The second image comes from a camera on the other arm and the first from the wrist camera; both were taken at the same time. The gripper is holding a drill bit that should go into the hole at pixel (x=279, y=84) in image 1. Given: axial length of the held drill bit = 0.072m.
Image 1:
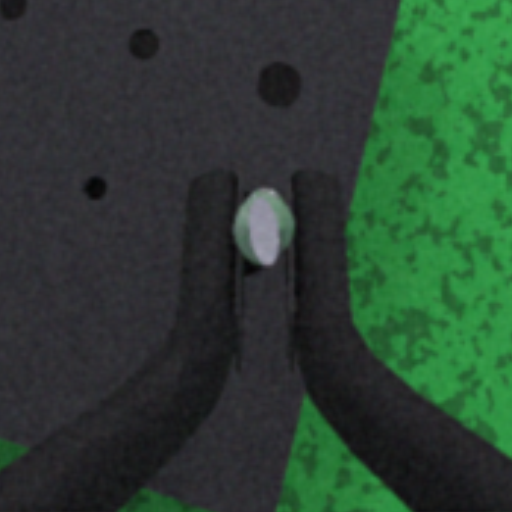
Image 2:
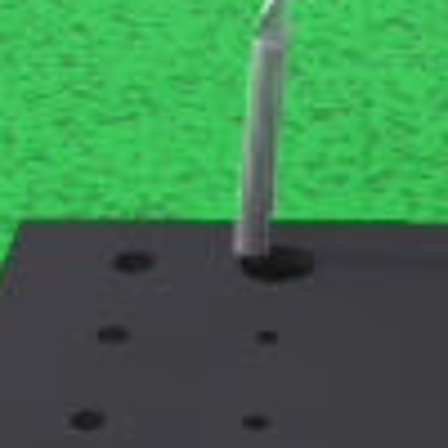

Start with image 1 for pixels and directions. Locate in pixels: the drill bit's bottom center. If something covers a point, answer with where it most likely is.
x=264, y=208

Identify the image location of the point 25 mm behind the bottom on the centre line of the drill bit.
x=264, y=213

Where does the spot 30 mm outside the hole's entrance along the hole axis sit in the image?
x=282, y=38

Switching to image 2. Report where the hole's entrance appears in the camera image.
x=134, y=261

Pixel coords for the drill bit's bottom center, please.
x=250, y=251

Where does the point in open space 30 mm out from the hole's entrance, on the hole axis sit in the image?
x=122, y=64

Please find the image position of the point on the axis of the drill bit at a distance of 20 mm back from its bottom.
x=262, y=122

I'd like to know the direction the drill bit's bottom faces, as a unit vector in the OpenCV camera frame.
[-0.14, 0.88, 0.46]

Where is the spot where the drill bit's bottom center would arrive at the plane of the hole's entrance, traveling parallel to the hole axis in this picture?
x=251, y=254

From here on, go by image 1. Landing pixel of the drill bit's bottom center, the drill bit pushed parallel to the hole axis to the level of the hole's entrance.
x=264, y=208

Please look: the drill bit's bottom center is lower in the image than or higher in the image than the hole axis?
Lower

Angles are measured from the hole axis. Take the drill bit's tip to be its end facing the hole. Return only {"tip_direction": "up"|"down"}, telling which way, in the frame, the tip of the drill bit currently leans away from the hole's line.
{"tip_direction": "up"}

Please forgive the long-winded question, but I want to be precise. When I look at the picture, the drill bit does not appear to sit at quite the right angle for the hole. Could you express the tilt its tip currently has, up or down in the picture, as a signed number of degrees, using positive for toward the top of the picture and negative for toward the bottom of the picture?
+6°

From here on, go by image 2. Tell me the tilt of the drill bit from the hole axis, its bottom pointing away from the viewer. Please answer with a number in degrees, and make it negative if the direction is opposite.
-1

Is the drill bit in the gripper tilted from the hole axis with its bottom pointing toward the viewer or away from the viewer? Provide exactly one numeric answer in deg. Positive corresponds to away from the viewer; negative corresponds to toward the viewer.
-1
